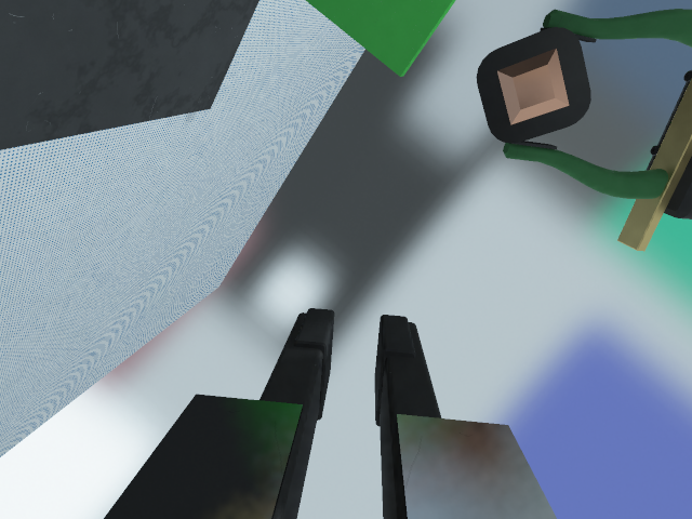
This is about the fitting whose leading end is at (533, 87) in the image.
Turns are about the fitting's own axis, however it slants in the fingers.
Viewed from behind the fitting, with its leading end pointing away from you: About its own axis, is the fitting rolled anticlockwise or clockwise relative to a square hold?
clockwise
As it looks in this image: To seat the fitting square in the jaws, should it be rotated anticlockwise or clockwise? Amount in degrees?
31.1 deg clockwise
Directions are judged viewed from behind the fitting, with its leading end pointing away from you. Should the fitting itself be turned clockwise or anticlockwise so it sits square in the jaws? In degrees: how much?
31.1 deg anticlockwise
